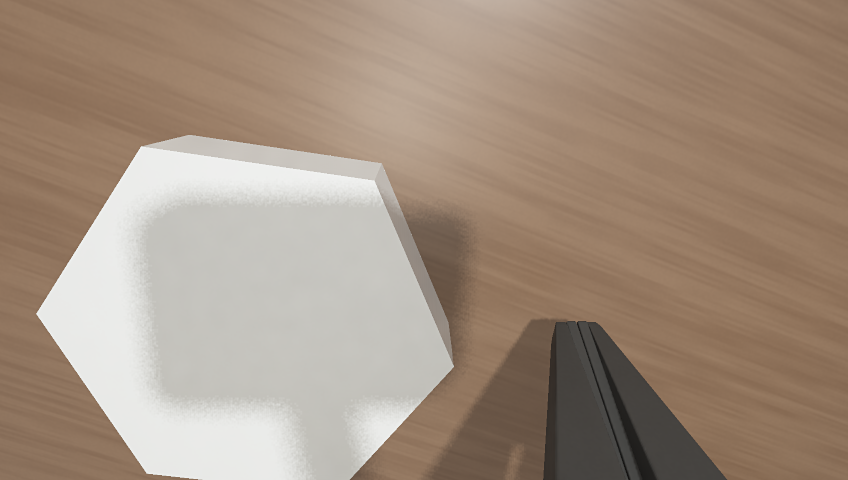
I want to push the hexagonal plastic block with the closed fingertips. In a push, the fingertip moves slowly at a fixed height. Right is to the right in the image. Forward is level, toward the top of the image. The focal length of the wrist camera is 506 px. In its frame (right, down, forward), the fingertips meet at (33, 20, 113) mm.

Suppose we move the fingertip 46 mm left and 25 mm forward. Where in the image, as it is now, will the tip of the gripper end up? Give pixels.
(361, 220)

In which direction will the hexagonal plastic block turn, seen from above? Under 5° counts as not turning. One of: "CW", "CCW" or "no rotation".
CCW

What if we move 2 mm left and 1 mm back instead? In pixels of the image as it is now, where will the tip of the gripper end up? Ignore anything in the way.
(566, 334)

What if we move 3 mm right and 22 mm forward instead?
(597, 236)
